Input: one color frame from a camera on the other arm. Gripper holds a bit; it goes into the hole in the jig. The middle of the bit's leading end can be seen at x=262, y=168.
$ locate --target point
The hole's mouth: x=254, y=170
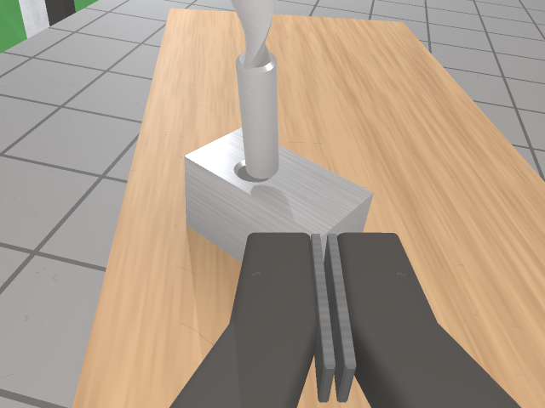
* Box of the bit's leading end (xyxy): [249, 159, 275, 178]
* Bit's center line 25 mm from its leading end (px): x=259, y=120
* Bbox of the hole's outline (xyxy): [237, 161, 270, 180]
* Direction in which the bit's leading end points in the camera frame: [0.04, 0.63, 0.77]
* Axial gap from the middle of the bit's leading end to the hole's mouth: 4 mm
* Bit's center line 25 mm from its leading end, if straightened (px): x=267, y=111
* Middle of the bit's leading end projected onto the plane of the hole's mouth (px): x=261, y=176
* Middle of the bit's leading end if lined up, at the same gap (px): x=254, y=162

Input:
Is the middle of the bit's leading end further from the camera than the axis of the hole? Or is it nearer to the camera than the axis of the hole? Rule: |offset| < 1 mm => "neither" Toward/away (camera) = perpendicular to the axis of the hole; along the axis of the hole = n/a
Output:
Nearer

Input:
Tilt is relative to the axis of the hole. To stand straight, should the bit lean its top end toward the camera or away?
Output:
away

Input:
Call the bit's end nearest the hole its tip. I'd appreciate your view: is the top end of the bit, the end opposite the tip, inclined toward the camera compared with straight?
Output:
Yes
